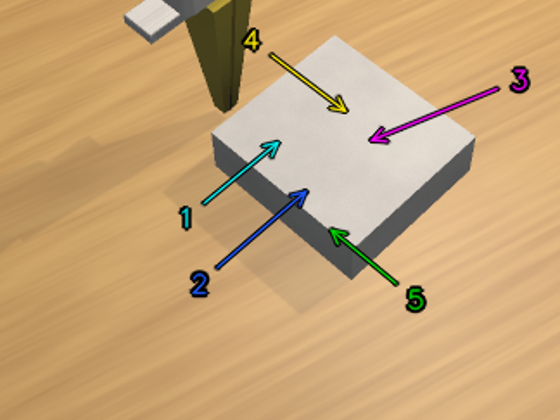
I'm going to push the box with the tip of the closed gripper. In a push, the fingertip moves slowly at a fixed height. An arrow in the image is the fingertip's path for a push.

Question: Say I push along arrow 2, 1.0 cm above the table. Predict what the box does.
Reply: It slides along with almost no turn.
